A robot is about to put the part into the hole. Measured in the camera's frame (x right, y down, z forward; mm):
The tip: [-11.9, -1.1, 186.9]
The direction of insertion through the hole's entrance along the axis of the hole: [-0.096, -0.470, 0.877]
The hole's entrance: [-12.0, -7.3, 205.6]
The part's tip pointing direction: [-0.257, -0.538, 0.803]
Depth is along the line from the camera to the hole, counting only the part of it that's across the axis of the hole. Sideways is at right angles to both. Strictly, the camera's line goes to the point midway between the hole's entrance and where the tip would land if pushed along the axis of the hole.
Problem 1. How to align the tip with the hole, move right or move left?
Right
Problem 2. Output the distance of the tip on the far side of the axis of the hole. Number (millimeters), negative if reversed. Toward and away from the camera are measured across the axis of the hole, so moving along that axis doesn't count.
-3.5
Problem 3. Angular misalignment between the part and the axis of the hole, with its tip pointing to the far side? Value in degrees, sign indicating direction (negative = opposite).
-6
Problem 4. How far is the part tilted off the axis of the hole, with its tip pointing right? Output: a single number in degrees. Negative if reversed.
-9
